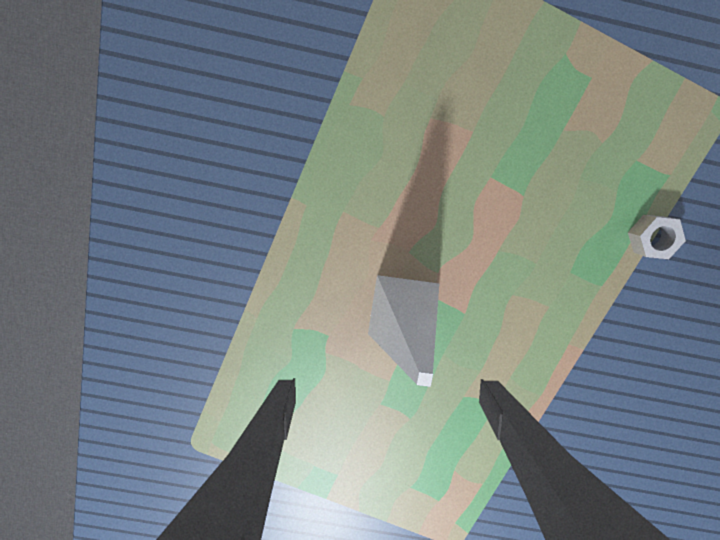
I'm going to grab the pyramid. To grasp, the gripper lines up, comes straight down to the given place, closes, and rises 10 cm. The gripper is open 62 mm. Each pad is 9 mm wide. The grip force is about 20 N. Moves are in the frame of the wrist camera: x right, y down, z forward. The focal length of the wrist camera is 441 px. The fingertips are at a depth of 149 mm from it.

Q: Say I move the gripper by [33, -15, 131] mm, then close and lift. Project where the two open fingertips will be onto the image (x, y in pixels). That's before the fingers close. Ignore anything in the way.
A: [378, 309] and [476, 309]

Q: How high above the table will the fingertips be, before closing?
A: 95 mm

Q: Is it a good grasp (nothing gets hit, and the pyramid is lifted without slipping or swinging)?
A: No

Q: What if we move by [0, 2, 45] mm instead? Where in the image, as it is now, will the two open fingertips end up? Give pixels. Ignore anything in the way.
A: [310, 367] and [451, 368]

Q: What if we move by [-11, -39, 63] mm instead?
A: [290, 272] and [420, 273]

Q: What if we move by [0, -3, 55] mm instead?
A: [313, 351] and [447, 352]

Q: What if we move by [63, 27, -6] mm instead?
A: [487, 478] and [677, 479]

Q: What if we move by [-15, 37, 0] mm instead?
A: [252, 501] and [436, 501]

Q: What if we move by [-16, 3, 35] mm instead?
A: [268, 373] and [417, 373]

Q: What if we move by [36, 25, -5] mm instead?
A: [403, 472] and [592, 472]

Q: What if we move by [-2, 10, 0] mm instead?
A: [291, 418] and [474, 418]
